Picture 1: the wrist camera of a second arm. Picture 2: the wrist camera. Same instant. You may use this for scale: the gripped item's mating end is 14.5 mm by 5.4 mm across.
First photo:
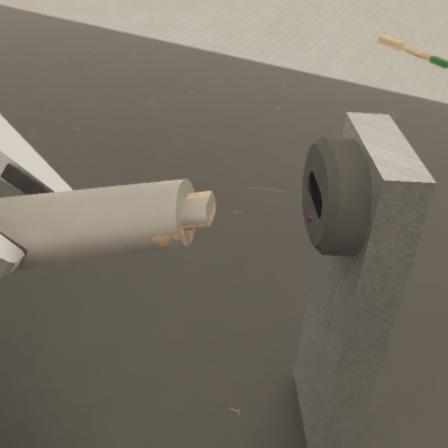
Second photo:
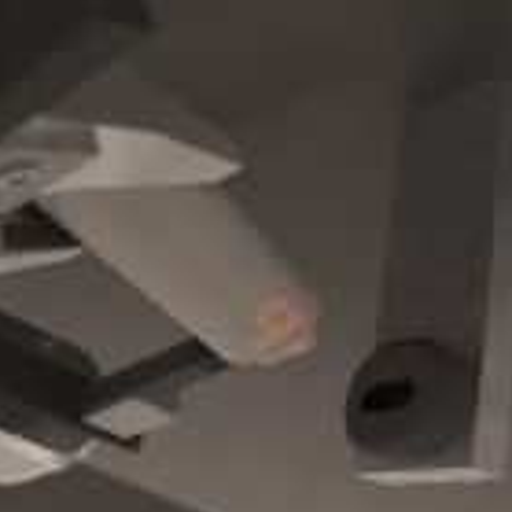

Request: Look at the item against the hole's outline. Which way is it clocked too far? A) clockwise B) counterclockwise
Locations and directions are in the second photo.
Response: B

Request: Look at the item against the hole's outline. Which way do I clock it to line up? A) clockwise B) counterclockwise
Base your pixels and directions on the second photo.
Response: A

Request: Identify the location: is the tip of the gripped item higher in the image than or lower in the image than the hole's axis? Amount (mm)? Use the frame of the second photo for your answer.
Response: higher, 1.5 mm

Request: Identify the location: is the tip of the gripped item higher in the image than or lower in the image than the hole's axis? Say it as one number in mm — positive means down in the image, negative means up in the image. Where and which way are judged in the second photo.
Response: -1.5

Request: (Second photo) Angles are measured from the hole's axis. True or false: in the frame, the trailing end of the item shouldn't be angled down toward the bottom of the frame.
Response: False

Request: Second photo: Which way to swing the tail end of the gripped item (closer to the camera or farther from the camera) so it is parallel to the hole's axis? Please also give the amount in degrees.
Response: farther, 1°

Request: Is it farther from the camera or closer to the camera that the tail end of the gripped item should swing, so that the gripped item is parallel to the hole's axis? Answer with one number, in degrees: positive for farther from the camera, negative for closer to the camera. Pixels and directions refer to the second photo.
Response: 1

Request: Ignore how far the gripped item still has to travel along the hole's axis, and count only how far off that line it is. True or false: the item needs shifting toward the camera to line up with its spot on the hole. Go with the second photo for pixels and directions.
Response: True
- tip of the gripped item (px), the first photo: (211, 208)
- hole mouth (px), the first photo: (314, 195)
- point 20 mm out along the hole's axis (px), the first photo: (227, 190)
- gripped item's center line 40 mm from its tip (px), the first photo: (47, 228)
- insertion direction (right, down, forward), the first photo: [1.00, 0.05, 0.03]
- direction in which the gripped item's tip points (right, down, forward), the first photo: [0.97, -0.14, -0.21]
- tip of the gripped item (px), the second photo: (288, 347)
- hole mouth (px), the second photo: (385, 395)
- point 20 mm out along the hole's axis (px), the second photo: (312, 365)
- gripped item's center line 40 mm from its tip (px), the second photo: (147, 211)
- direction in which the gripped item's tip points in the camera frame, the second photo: [0.68, 0.65, 0.33]
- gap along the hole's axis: 23.7 mm
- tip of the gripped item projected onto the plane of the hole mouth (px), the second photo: (376, 383)
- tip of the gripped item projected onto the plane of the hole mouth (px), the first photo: (315, 214)
